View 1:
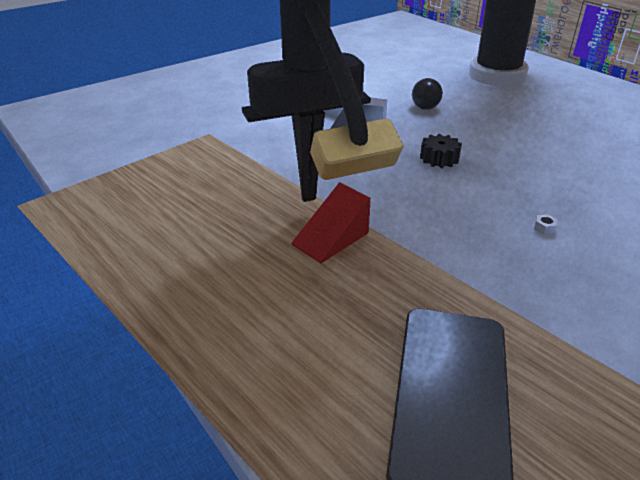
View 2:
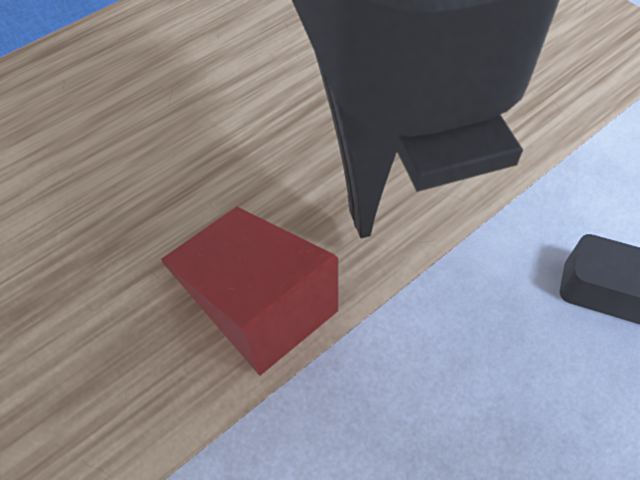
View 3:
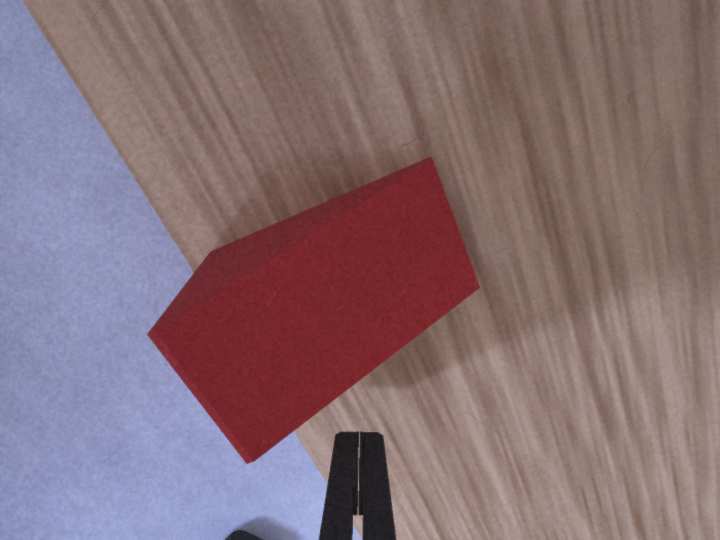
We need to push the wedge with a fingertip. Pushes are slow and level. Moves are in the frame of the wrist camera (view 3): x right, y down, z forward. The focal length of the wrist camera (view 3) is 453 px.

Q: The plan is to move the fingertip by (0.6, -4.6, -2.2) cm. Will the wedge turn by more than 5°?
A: Yes

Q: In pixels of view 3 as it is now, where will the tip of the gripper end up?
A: (381, 291)

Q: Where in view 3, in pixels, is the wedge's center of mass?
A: (310, 304)

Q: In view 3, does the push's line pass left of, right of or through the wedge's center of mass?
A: Right of it
